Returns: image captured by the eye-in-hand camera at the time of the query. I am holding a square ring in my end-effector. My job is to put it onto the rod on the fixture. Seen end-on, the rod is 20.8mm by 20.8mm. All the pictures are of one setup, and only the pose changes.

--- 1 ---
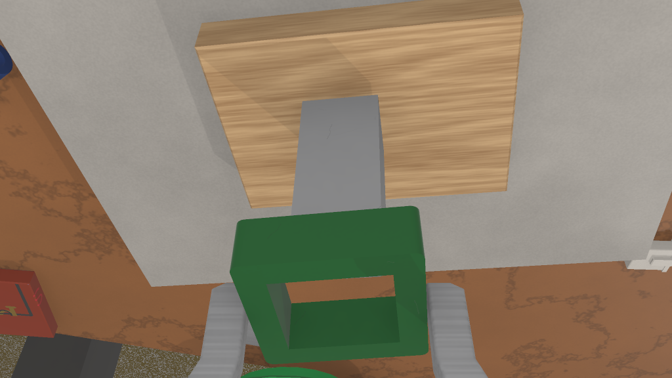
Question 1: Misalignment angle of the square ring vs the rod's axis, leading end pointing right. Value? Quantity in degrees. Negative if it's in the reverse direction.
-1.4
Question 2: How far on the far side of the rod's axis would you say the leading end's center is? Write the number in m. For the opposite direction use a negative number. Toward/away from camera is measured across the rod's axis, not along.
-0.0076
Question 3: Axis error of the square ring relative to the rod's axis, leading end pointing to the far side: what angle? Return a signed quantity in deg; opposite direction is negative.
1.5
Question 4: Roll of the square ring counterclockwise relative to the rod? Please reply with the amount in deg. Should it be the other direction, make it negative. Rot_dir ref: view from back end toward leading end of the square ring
-0.4
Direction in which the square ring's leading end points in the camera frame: [0.00, -0.72, 0.69]
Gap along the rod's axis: 0.0083 m

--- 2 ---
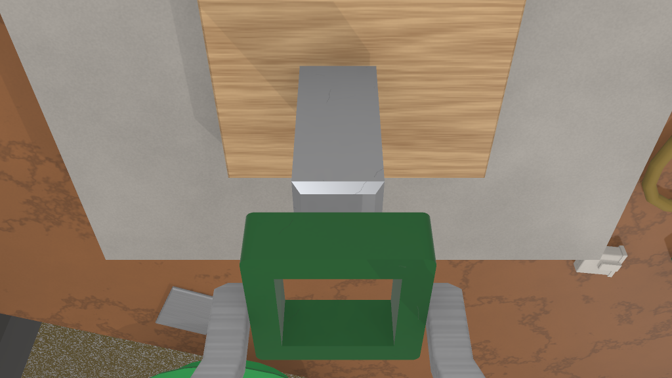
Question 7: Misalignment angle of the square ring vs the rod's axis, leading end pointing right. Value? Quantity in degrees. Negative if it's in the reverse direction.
0.0
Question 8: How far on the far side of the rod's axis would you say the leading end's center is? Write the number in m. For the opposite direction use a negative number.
0.0000
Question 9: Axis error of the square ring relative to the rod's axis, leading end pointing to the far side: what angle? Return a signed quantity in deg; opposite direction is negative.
0.0
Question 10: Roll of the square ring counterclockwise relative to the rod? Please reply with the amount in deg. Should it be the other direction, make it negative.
0.0
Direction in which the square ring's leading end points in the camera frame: [0.00, -0.72, 0.69]
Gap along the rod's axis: 0.0141 m

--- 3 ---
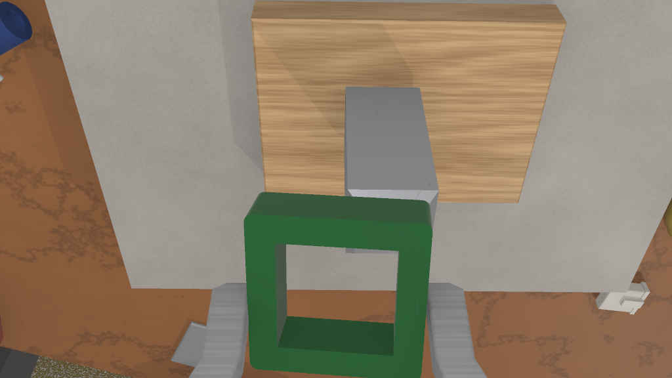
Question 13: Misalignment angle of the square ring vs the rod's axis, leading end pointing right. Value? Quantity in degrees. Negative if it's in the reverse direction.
4.5
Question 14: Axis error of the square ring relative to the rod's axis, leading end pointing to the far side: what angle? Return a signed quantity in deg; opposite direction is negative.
19.2
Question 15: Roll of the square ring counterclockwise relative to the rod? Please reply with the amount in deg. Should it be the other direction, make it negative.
0.8
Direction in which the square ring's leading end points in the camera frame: [0.10, -0.37, 0.92]
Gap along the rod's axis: 0.0135 m

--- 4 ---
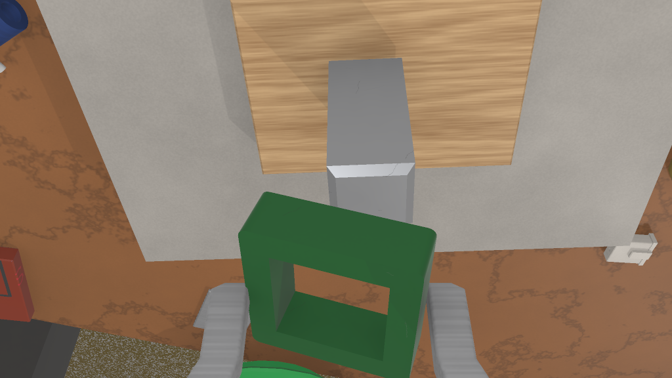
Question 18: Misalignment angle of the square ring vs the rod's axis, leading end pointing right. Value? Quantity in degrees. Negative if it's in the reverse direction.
17.6
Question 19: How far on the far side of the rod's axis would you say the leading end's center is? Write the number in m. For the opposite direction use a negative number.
-0.0016
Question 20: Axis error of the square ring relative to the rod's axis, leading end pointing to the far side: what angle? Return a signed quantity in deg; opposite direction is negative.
3.3
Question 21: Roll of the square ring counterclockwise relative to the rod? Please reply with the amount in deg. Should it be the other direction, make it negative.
-3.0
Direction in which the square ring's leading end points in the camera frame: [0.31, -0.64, 0.70]
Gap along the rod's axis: 0.0219 m

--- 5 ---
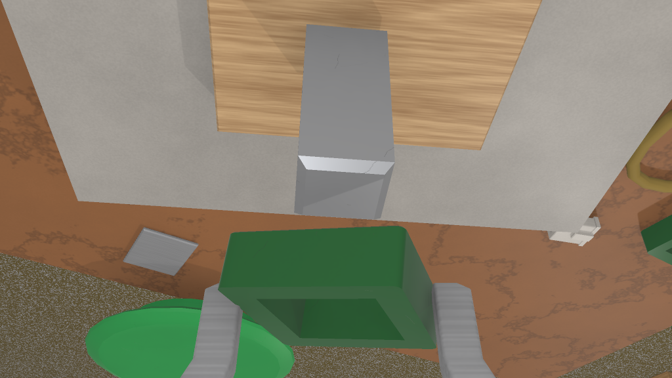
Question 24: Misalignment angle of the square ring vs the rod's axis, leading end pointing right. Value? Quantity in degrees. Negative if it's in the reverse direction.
6.1
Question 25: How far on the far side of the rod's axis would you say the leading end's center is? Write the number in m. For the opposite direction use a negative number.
0.0049
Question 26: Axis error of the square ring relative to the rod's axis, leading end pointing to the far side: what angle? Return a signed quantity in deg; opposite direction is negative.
-8.1
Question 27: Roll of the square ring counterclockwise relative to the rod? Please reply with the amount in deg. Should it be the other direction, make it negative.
22.9
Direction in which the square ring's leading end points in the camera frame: [0.12, -0.86, 0.49]
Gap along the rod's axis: 0.0155 m

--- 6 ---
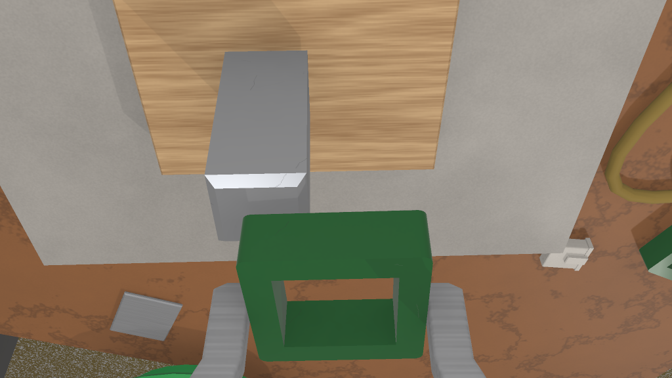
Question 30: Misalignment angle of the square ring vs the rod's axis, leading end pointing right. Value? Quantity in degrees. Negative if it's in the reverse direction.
1.7
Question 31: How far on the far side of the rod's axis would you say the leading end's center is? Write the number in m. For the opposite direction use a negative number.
0.0087
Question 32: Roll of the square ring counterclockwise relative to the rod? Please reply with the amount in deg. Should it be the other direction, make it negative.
2.3
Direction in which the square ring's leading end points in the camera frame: [0.00, -0.72, 0.69]
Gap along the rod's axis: 0.0072 m

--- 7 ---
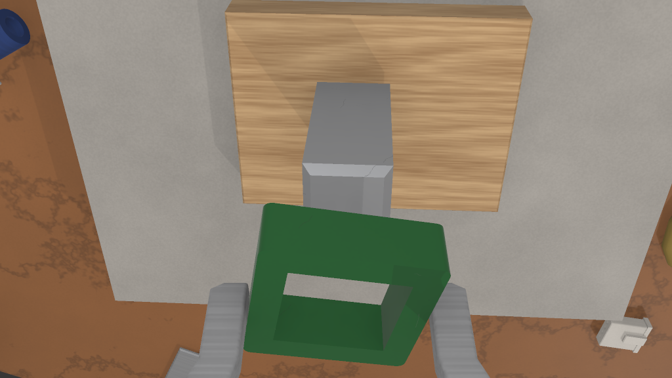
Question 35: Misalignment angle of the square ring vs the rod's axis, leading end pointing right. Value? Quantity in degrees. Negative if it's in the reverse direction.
-3.4
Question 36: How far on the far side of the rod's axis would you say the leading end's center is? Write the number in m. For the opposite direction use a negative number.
0.0049
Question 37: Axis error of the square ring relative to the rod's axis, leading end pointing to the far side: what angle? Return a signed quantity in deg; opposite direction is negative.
-11.7
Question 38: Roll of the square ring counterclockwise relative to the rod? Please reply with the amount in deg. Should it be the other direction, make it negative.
-10.7
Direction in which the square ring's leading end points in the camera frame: [0.00, -0.72, 0.69]
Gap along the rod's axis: 0.0161 m

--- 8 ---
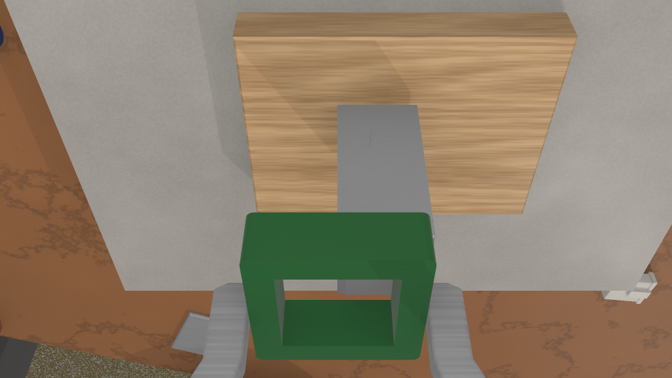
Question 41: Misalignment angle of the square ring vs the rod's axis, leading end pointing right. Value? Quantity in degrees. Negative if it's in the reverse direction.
0.0
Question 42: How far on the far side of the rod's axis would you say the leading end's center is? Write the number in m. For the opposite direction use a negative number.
-0.0035
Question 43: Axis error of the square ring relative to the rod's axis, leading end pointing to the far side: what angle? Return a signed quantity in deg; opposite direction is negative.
0.0
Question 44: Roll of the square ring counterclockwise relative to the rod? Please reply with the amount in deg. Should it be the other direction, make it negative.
0.0
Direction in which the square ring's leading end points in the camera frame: [0.00, -0.72, 0.69]
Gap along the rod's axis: 0.0009 m
